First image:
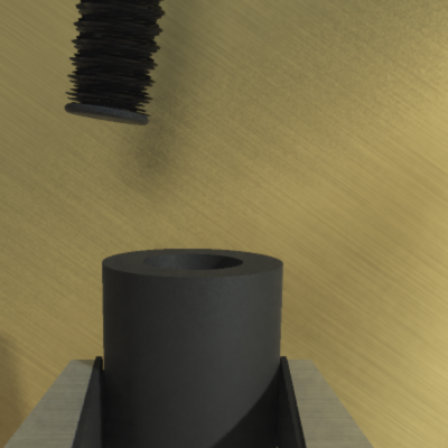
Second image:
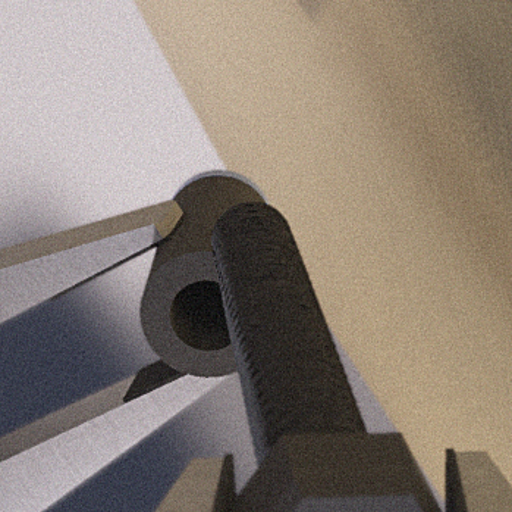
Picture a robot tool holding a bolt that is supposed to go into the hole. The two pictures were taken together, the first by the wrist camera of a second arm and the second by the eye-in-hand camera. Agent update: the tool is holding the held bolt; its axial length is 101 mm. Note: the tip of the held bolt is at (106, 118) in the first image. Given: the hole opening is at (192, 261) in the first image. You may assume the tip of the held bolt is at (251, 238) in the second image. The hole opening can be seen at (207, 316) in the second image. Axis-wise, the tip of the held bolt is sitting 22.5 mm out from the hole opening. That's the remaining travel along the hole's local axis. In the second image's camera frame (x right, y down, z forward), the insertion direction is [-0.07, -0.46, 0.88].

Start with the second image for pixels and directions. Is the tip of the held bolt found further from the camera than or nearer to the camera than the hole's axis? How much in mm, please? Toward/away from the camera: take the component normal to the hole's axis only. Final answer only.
25.6 mm nearer
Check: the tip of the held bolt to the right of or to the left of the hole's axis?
Right
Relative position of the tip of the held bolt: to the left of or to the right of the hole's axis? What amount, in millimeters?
7.2 mm right
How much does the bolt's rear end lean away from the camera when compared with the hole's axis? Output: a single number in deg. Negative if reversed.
+4
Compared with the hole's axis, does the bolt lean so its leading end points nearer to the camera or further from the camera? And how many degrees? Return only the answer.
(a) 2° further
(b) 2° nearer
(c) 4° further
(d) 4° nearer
d
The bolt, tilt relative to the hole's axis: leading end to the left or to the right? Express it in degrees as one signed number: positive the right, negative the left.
-8
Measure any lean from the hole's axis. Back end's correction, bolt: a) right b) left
b
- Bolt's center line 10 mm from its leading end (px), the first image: (113, 61)
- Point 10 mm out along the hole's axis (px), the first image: (193, 199)
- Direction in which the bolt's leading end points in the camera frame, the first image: [-0.15, 0.97, 0.18]
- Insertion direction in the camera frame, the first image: [-0.01, 0.97, 0.24]
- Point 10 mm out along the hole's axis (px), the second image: (205, 333)
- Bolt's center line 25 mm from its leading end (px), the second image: (267, 294)
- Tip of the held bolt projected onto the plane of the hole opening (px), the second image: (253, 206)
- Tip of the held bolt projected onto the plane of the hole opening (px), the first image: (108, 242)
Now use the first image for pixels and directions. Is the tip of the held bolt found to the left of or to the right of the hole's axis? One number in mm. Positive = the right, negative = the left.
-14.7
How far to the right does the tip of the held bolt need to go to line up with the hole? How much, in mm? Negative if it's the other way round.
+14.7
